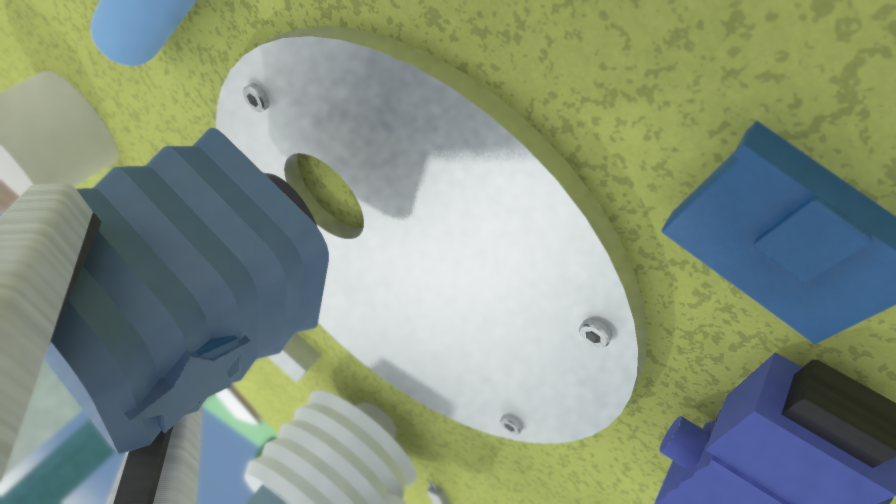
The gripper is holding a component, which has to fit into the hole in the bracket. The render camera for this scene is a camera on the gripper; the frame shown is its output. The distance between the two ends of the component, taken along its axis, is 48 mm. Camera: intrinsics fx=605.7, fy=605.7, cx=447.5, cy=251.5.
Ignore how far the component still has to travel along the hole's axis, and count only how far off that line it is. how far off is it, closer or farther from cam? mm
closer, 5 mm
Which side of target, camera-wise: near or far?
Near.
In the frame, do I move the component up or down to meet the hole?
down
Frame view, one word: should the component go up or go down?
down
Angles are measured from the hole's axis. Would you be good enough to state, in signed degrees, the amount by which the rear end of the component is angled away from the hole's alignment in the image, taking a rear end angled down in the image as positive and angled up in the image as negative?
-10°
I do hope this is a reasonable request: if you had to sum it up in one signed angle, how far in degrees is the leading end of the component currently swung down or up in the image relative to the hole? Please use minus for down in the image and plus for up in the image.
-10°
